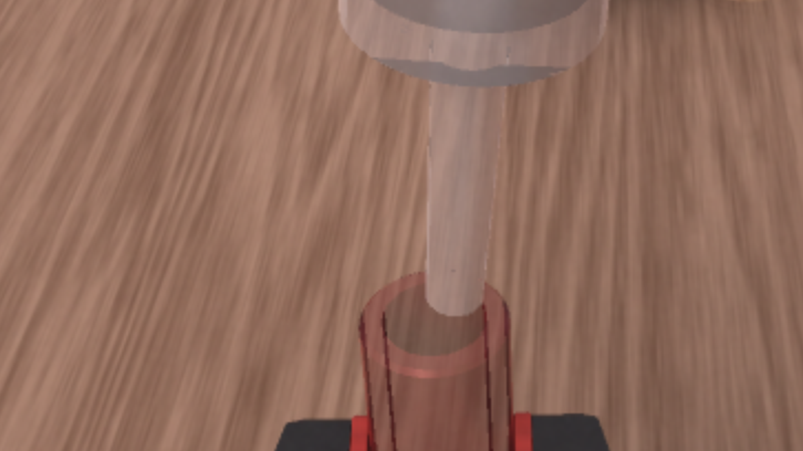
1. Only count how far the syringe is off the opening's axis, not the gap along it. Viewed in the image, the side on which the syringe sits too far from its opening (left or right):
Right

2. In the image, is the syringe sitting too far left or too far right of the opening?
Right

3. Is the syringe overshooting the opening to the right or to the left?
right

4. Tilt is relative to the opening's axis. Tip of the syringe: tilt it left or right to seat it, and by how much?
Right by 5°

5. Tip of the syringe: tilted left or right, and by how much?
Left by 5°

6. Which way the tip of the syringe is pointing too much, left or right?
It points too much to the left.

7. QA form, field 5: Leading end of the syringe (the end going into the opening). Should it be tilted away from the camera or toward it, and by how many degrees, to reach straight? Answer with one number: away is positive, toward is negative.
-2°

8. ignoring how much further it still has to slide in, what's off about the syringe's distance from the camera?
it's too close

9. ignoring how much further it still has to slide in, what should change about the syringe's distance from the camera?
make it farther

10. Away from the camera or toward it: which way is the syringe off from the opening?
toward
